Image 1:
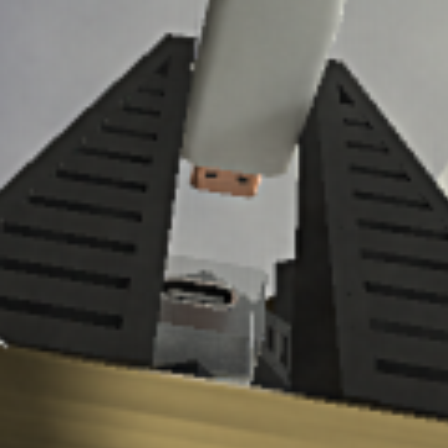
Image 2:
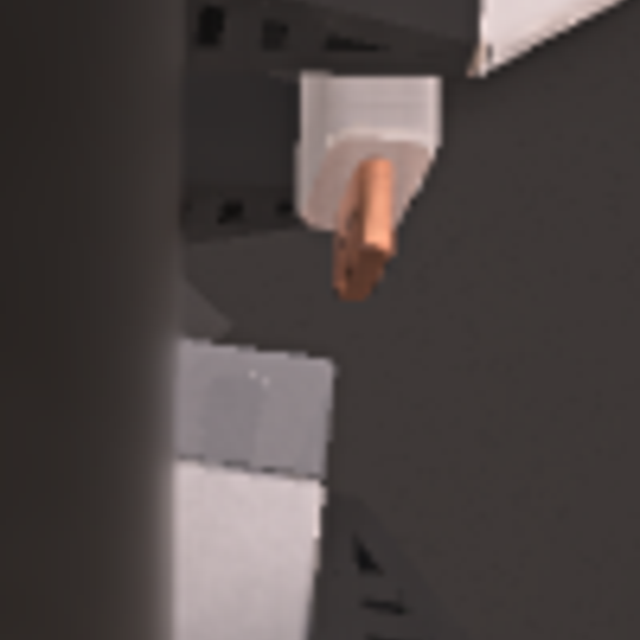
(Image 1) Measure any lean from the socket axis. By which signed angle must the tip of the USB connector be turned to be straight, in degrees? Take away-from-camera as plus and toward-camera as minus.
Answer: -4°
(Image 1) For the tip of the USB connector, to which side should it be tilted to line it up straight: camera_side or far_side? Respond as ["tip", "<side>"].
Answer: ["tip", "camera_side"]
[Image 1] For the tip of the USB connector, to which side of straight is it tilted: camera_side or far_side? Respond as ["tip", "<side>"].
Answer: ["tip", "far_side"]
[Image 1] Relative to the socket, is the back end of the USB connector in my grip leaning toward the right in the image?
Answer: Yes
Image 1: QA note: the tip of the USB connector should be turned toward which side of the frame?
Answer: Right
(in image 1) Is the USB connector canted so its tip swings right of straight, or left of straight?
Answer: Left
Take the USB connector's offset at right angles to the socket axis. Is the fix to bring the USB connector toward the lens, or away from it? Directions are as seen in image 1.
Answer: Toward the lens, 8 mm.
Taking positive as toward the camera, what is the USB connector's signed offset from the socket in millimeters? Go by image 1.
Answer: -8 mm
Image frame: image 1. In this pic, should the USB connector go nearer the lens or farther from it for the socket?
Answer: Nearer
